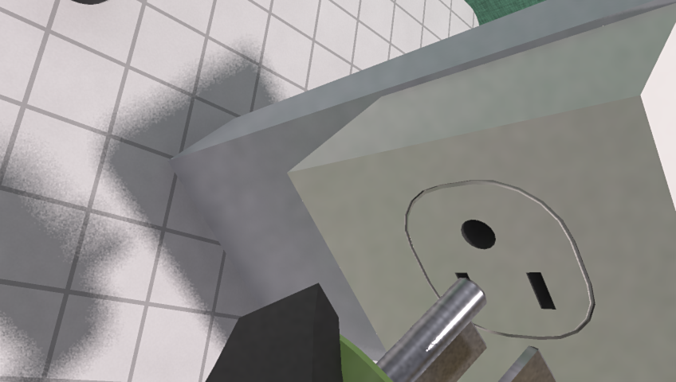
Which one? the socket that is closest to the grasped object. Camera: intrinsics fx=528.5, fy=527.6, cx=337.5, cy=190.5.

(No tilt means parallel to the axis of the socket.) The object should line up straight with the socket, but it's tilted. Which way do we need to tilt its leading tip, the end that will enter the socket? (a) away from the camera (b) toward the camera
a
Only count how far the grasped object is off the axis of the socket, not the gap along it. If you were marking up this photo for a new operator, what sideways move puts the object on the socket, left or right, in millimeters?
Left, 4 mm
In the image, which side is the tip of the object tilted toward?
Right
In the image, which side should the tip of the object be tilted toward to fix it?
Left
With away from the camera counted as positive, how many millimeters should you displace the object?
4 mm
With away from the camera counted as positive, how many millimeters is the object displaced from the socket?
-4 mm
